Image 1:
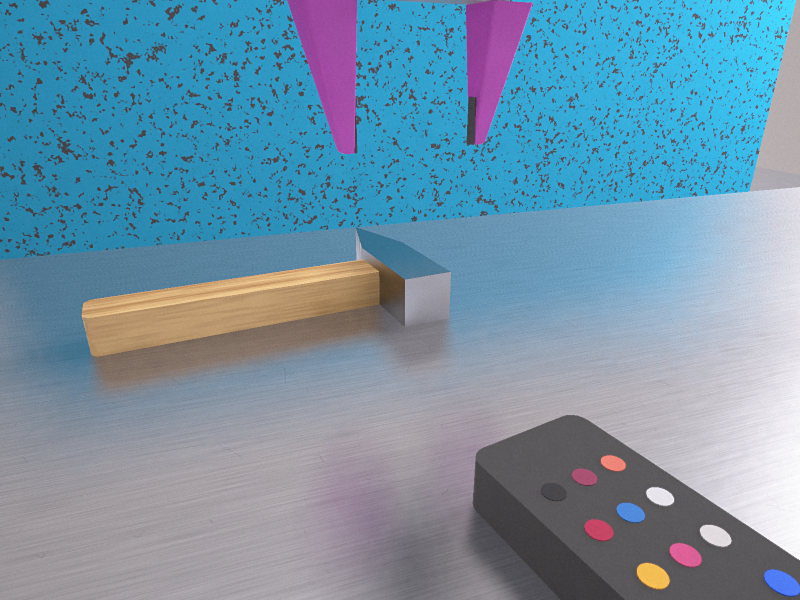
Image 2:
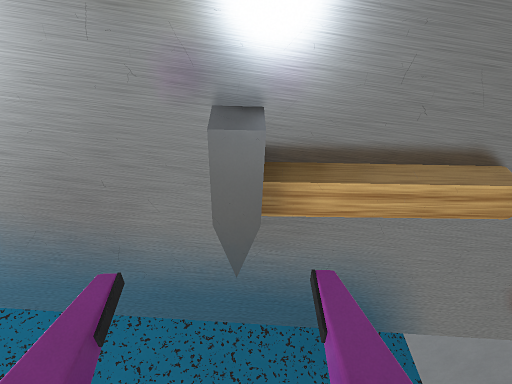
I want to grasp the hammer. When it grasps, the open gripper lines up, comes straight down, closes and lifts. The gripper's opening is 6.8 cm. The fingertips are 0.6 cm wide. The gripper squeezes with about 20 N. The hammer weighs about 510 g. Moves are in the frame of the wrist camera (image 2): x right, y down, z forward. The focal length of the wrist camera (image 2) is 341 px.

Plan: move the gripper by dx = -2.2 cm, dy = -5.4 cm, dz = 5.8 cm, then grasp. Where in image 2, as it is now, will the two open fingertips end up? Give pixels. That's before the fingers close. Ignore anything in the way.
(123, 148) and (251, 146)

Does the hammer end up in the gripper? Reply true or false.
false
